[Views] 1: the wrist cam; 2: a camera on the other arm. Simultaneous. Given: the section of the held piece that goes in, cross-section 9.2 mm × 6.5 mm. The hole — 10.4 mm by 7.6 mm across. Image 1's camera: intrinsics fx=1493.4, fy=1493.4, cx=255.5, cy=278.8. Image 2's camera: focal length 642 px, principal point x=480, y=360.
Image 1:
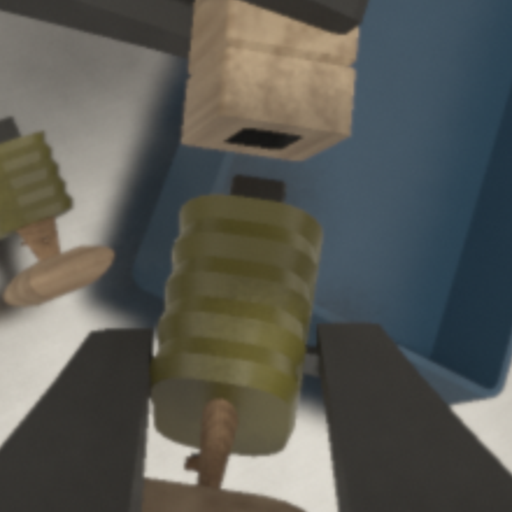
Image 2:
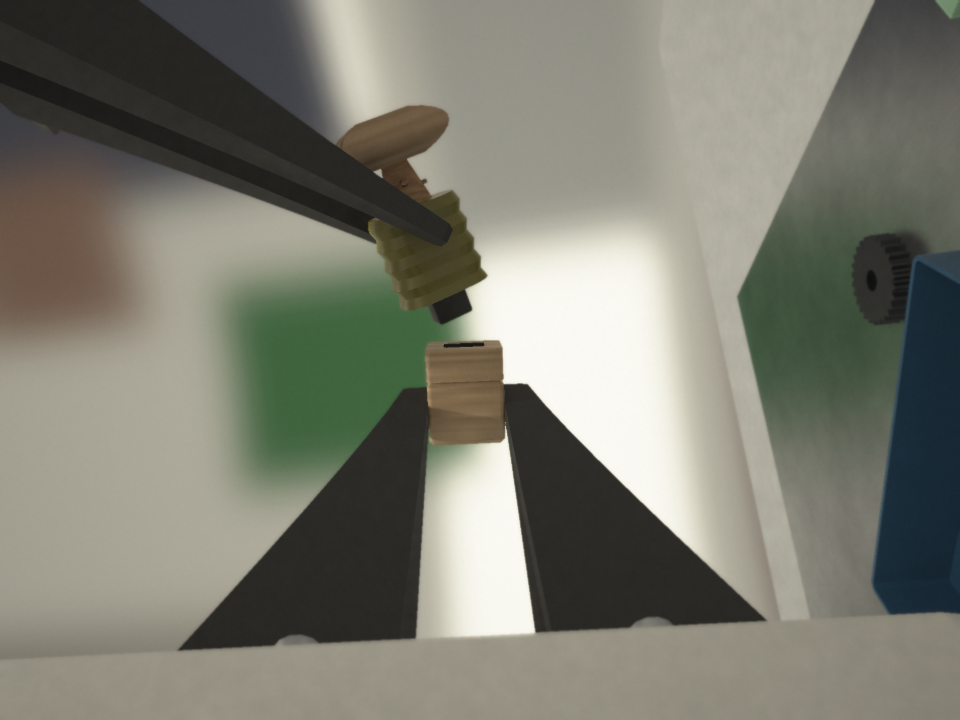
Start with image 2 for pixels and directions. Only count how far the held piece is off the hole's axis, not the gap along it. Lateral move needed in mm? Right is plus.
2.3 mm

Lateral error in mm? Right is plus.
-2.3 mm

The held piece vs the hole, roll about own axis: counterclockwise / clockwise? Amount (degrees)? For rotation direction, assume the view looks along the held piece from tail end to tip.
counterclockwise, 18 degrees

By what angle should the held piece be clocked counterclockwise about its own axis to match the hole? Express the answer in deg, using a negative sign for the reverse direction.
-18

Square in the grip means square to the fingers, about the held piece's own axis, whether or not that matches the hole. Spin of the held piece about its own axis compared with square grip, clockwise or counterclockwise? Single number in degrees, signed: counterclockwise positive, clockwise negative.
-2

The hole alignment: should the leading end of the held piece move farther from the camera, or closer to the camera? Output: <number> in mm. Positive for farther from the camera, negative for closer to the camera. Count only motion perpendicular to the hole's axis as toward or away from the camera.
0.6

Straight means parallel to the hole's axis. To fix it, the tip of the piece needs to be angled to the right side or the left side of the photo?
It needs to be angled to the left side.

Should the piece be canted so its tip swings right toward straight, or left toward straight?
Left

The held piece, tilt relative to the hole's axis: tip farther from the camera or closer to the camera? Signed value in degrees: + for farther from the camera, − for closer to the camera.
10

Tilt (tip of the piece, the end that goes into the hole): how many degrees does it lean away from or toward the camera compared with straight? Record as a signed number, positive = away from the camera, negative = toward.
10°

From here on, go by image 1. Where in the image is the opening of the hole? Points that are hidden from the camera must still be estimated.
x=263, y=139

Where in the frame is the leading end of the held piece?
x=258, y=196

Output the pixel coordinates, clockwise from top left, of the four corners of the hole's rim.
x=221, y=142, x=245, y=126, x=306, y=136, x=279, y=151

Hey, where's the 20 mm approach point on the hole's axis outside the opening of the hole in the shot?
x=248, y=302

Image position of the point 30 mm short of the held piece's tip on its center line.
x=218, y=428

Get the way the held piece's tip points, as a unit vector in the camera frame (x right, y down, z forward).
[0.15, -0.88, 0.46]

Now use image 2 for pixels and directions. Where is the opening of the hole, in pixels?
x=463, y=345

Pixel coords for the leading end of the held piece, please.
x=453, y=316

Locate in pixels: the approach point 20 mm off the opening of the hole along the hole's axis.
x=460, y=265

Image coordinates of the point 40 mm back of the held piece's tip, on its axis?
x=392, y=159

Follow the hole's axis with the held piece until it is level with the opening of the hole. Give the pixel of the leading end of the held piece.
x=454, y=345

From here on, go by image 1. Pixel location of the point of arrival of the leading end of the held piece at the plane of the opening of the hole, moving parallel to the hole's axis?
x=264, y=135
